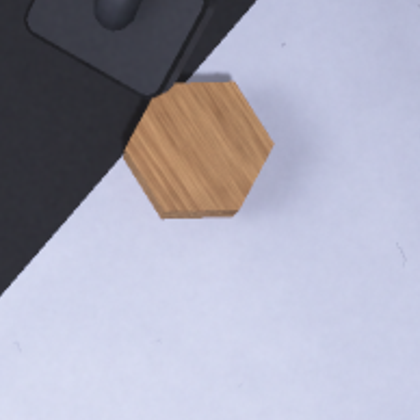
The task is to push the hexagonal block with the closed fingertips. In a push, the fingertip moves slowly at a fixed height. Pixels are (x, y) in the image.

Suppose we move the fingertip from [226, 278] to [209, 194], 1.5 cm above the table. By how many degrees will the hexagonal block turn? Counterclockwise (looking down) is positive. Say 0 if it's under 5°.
0

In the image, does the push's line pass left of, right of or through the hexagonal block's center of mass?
Through it

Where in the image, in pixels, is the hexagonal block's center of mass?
[197, 151]

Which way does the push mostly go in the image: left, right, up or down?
up
